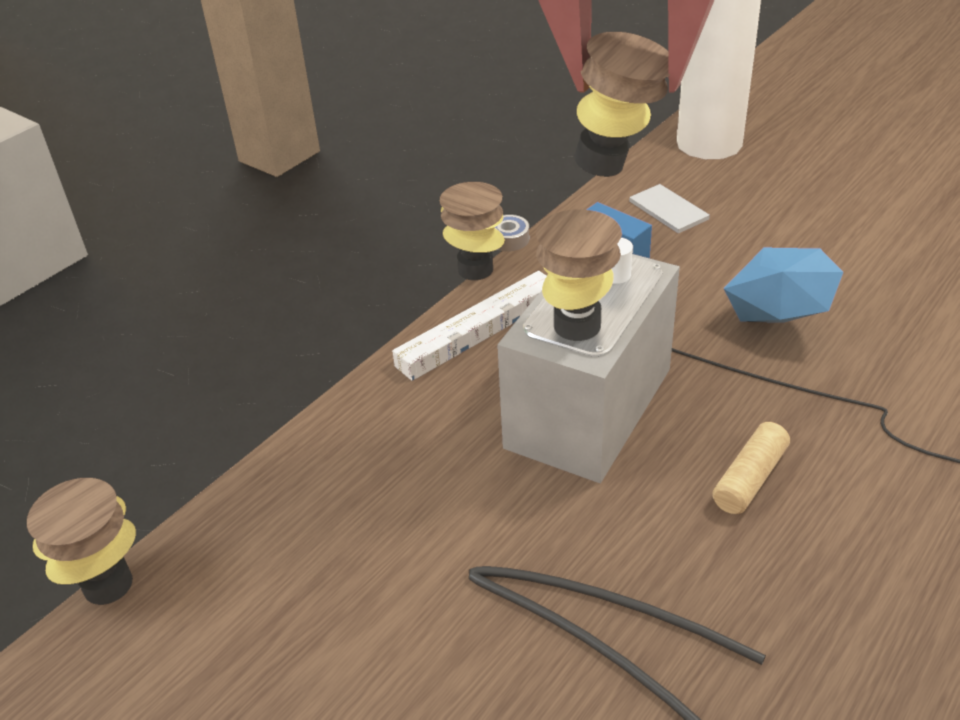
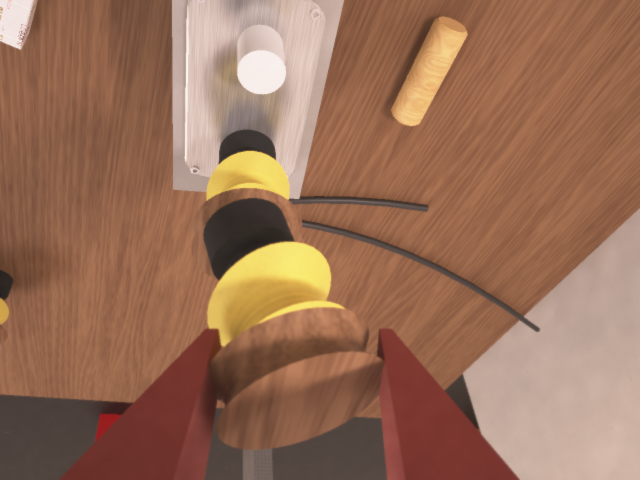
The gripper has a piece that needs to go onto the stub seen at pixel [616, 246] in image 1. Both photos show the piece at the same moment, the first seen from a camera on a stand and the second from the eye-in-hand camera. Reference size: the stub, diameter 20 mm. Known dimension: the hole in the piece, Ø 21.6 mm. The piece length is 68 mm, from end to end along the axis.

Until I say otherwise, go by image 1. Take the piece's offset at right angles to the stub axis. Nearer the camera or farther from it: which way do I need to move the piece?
Farther from it.
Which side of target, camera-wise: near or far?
Near.
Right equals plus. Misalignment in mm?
-12.7 mm
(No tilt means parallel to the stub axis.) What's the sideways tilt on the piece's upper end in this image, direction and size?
Right, 13°
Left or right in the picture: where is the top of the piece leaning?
Right
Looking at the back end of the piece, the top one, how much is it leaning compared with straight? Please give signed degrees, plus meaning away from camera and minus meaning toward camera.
-3°
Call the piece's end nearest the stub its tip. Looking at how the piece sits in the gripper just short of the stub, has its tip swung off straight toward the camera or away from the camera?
Its tip has swung 3° away from the camera.
